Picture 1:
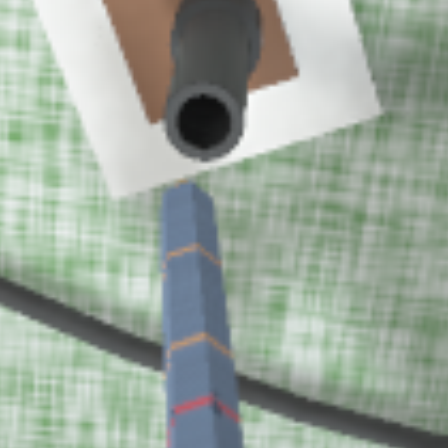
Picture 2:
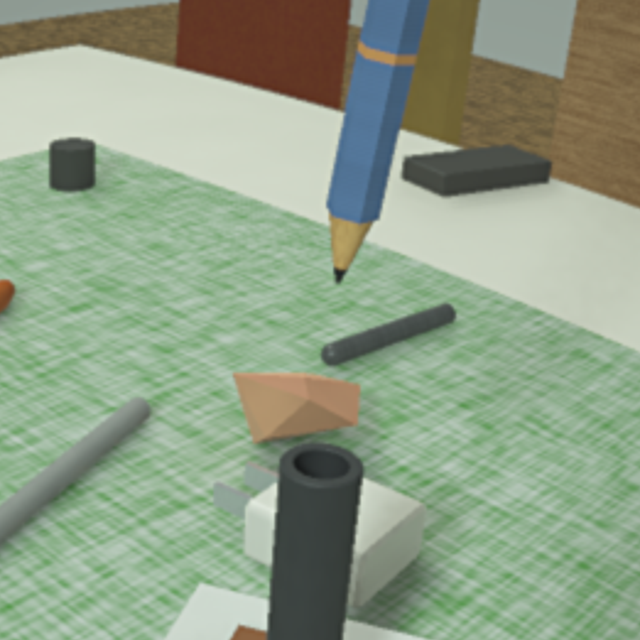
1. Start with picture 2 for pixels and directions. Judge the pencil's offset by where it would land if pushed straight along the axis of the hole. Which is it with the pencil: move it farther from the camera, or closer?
Move it closer to the camera, 2 mm.
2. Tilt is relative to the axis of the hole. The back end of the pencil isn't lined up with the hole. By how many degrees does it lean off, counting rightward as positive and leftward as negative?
+5°
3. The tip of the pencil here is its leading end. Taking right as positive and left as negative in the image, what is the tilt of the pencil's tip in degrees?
-5°
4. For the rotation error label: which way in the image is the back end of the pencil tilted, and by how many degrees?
Right, 5°
